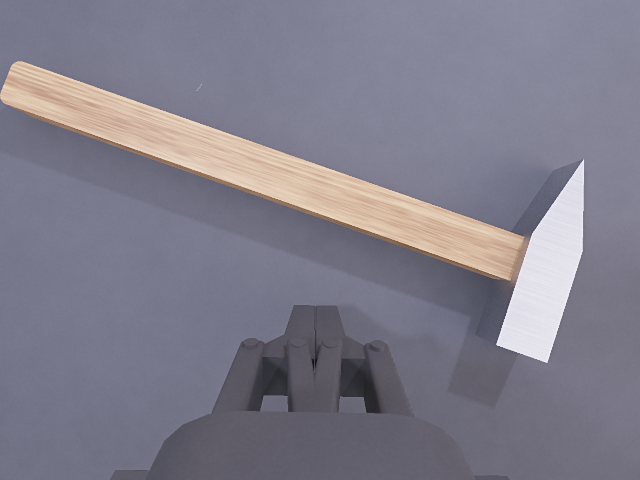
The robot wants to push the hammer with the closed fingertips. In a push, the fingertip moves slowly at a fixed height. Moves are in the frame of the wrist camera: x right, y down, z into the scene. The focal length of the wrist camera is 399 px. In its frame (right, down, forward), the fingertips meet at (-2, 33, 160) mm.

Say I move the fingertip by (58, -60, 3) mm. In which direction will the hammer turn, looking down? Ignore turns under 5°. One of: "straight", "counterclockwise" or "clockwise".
clockwise
